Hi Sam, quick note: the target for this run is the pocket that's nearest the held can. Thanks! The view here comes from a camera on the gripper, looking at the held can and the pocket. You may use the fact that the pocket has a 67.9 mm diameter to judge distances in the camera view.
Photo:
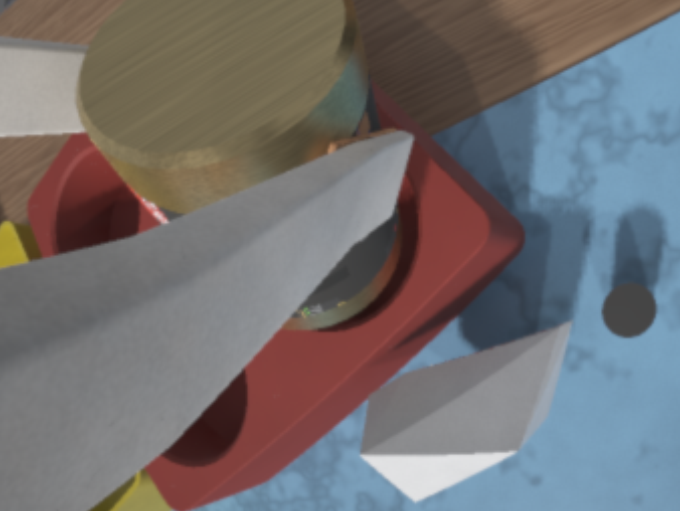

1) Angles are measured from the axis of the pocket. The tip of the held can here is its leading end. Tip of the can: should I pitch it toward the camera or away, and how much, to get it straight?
Toward, 14°
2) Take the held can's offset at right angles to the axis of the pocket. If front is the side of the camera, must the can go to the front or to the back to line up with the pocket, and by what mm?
To the back, 2.9 mm.
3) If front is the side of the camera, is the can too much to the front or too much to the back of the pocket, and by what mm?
Too much to the front, 2.9 mm.
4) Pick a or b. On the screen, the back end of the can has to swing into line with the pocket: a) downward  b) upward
a
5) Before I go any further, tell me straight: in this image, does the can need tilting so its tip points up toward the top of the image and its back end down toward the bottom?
Yes
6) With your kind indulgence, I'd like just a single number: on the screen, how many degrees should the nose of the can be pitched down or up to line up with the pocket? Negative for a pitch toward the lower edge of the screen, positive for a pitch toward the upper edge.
+24°
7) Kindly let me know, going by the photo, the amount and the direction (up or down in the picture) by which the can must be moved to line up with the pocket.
Up, 5.4 mm
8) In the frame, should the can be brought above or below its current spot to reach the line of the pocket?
Above
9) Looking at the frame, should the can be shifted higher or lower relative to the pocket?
Higher
